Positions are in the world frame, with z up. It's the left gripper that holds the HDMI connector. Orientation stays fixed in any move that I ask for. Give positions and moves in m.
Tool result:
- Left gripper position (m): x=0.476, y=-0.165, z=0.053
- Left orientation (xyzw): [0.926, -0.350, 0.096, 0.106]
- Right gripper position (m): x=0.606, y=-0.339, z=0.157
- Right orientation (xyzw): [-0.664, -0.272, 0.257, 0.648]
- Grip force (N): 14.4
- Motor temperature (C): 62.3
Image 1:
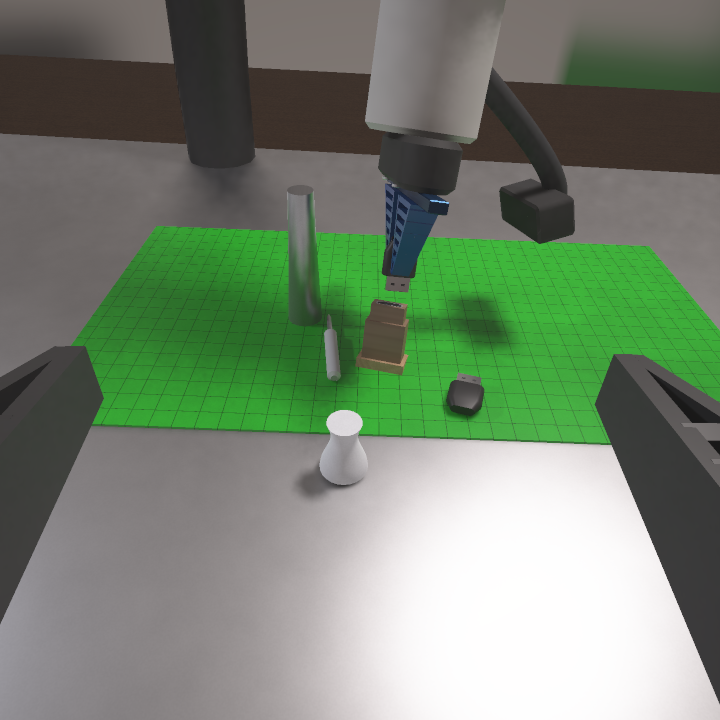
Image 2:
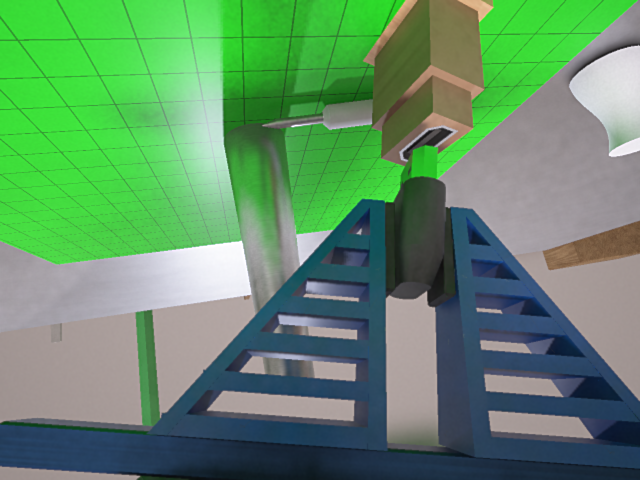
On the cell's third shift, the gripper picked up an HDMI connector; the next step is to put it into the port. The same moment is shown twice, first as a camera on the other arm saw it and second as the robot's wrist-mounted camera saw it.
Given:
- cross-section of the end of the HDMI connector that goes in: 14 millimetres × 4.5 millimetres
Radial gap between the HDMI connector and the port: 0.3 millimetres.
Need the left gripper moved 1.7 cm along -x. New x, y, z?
x=0.459, y=-0.165, z=0.053

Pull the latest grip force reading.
14.4 N
